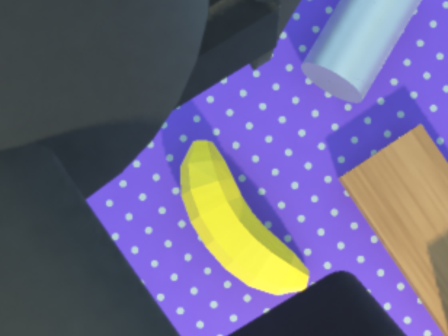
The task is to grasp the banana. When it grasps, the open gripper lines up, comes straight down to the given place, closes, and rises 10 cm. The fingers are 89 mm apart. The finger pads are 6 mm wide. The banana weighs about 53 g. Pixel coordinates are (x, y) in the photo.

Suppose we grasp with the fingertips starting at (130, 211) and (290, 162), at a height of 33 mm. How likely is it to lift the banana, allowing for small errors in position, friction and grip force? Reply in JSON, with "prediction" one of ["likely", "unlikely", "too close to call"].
{"prediction": "unlikely"}
